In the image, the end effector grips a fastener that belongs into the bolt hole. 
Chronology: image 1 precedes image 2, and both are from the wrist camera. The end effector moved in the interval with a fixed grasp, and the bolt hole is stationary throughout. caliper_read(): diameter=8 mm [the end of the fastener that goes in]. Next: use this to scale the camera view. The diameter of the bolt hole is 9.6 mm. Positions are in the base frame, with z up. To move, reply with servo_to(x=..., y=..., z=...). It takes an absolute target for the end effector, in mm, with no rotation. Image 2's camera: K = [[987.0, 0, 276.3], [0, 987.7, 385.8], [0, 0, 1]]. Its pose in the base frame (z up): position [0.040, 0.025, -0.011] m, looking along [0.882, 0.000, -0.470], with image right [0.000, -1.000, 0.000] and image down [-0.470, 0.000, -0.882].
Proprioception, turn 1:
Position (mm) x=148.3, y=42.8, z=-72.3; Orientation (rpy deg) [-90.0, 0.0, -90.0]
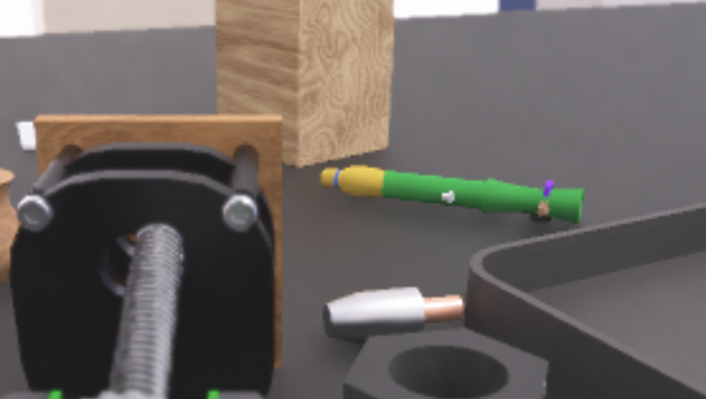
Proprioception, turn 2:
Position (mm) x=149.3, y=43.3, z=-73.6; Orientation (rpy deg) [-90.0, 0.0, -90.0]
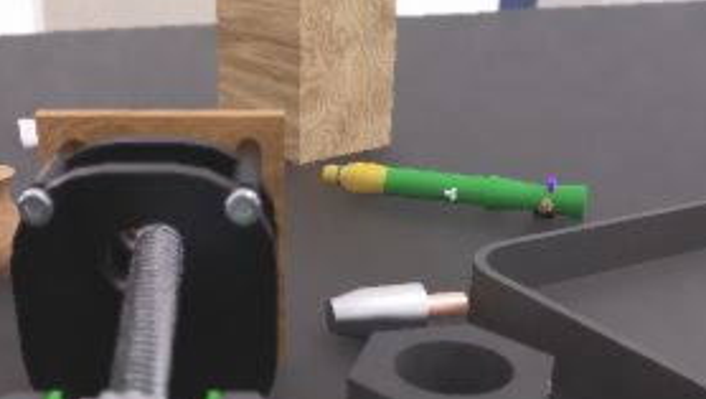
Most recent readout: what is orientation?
[-90.0, 0.0, -90.0]

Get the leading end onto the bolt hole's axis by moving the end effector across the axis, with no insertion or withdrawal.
servo_to(x=149.3, y=47.5, z=-76.5)

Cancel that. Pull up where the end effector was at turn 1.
x=148.3, y=42.8, z=-72.3
